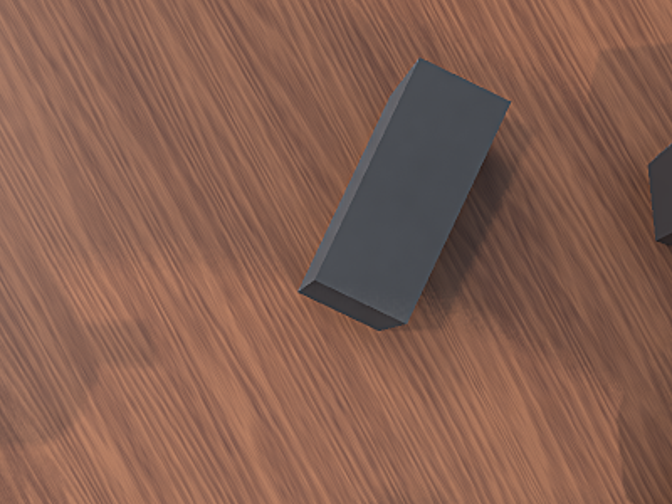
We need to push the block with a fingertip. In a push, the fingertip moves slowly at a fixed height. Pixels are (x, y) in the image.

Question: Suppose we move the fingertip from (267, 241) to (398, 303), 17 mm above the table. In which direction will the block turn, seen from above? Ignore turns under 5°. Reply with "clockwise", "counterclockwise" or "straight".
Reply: counterclockwise
